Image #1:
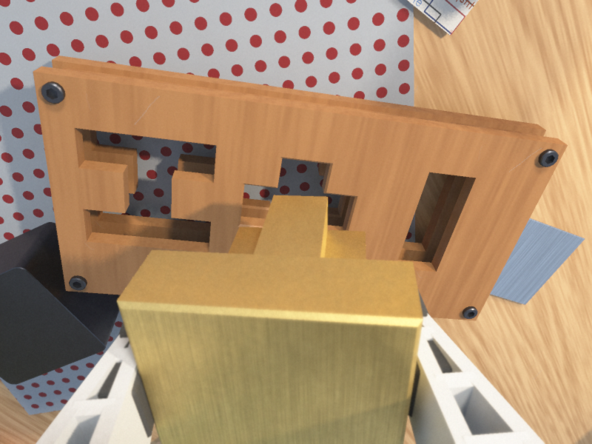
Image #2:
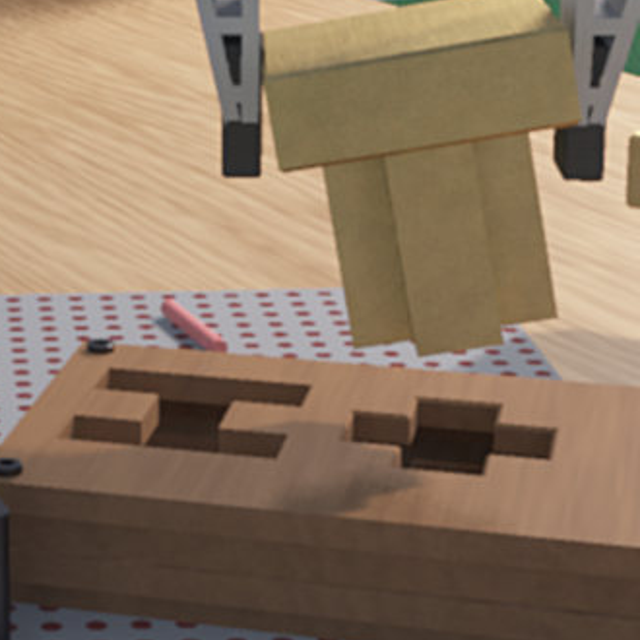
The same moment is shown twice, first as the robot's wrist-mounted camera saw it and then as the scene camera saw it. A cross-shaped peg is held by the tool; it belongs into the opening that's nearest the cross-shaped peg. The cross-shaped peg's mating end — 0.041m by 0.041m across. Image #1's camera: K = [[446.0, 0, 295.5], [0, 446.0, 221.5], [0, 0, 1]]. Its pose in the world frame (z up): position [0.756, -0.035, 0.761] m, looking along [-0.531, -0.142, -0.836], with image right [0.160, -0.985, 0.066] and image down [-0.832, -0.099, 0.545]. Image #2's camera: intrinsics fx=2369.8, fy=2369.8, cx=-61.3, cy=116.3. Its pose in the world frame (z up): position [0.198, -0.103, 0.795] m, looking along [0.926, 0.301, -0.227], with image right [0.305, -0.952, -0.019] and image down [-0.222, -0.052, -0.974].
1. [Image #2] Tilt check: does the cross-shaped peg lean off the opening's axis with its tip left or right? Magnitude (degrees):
right, 10.6 degrees
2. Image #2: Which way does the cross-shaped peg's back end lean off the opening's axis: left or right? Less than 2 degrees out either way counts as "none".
left
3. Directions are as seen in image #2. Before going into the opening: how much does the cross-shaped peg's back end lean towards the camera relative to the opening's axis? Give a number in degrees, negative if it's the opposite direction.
-1.2
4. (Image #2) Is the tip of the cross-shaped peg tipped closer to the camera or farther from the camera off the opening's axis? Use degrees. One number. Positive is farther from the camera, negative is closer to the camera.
-1.2
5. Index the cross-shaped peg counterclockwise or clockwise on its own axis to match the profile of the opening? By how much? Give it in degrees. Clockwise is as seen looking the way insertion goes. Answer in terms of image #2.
clockwise, 11.0 degrees
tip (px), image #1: (301,250)
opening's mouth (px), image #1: (297,211)
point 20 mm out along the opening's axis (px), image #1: (301,242)
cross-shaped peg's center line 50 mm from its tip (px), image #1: (279,369)
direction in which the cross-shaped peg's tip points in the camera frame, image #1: [0.12, -0.51, 0.85]
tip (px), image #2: (451,322)
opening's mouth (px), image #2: (448,434)
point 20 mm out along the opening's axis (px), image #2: (451,342)
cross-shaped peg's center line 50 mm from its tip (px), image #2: (412,85)
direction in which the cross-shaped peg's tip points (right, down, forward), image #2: [0.19, 0.97, 0.16]
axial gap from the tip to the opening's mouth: 24.3 mm
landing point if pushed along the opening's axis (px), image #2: (448,434)
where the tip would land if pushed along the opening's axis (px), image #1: (297,212)
